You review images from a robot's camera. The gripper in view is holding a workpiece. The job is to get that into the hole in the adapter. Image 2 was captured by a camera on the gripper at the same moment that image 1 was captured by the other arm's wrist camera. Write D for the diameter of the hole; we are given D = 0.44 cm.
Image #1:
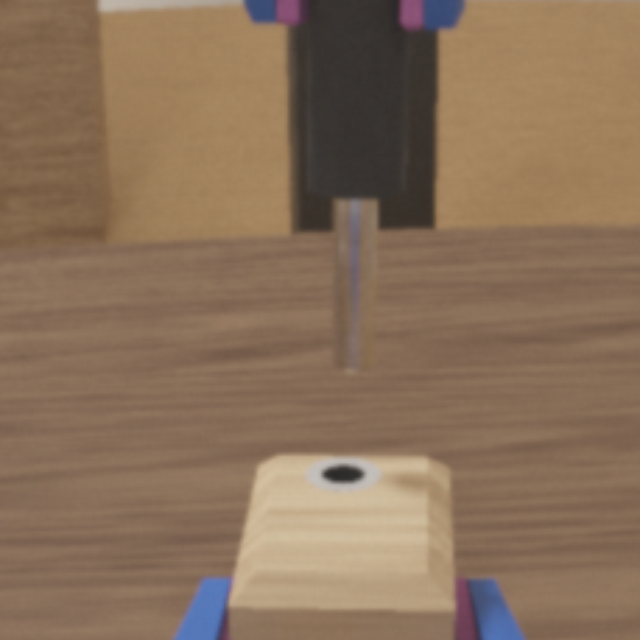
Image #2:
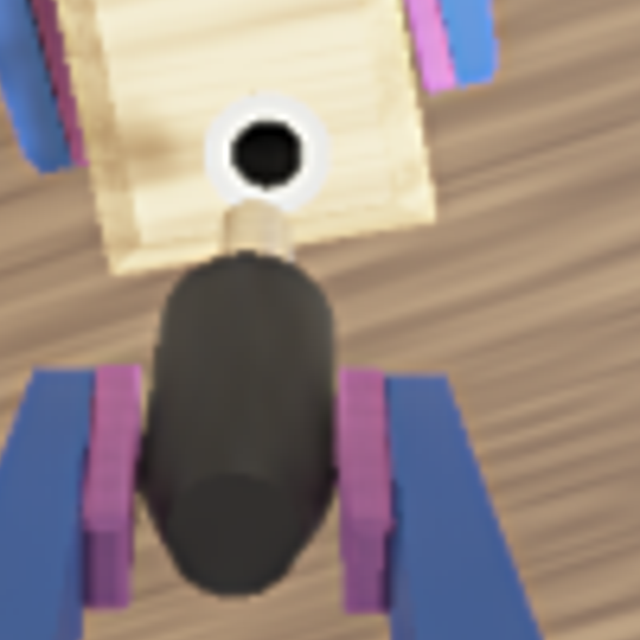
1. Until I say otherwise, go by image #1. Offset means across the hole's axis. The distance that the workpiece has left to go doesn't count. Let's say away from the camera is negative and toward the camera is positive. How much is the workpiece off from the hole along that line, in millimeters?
-1 mm
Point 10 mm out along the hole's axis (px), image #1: (342, 381)
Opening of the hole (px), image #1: (343, 474)
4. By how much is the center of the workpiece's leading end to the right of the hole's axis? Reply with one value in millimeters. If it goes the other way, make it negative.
1
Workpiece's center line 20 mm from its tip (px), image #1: (356, 165)
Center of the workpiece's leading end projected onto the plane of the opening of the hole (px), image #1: (353, 470)
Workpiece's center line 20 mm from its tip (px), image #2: (246, 348)
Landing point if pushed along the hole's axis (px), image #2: (254, 173)
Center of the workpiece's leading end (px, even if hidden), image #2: (254, 229)
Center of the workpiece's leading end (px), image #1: (353, 367)
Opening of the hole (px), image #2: (267, 154)
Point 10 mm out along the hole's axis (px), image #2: (268, 203)
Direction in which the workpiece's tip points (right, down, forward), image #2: [0.05, -0.32, 0.95]
